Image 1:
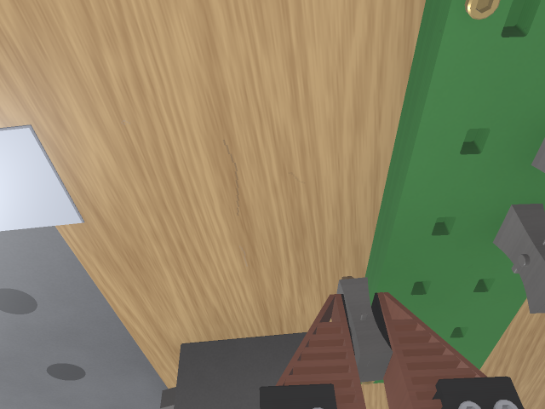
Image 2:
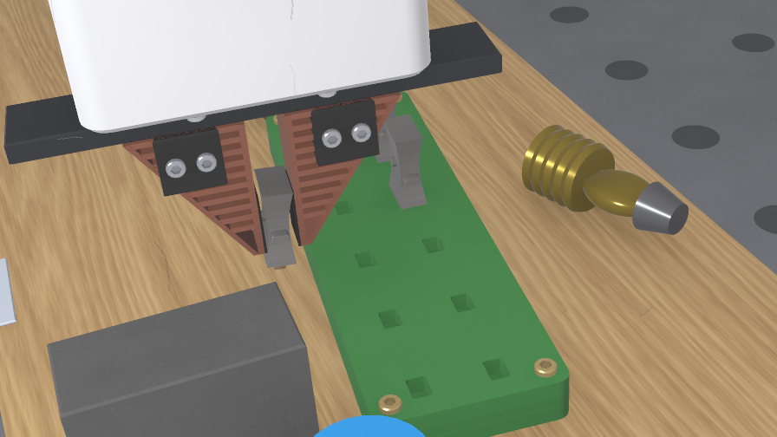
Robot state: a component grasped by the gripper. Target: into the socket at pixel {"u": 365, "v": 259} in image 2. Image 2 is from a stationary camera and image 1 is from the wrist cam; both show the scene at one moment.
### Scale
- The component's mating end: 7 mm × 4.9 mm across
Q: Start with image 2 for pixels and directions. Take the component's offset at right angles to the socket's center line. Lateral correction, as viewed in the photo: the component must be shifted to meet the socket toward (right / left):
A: Right
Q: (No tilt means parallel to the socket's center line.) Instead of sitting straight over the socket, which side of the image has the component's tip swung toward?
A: Left
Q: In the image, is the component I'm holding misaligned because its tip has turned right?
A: No
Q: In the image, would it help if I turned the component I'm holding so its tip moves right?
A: Yes
